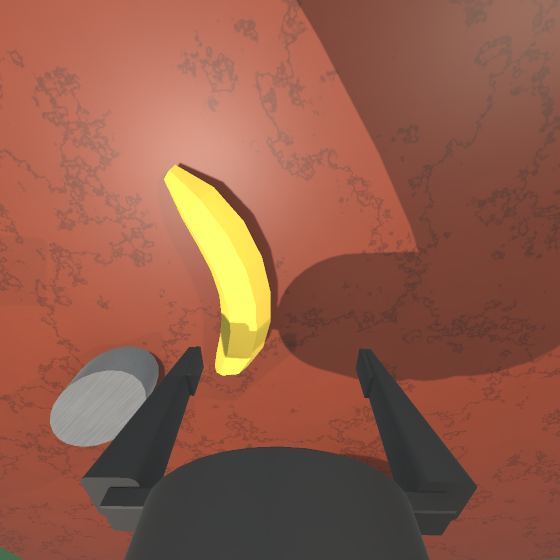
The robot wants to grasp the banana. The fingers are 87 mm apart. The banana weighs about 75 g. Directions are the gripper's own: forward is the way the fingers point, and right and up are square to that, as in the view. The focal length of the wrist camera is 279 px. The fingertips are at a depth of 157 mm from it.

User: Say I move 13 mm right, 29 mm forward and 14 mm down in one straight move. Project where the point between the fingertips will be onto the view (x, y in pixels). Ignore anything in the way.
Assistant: [299, 342]

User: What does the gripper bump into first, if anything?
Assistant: The banana
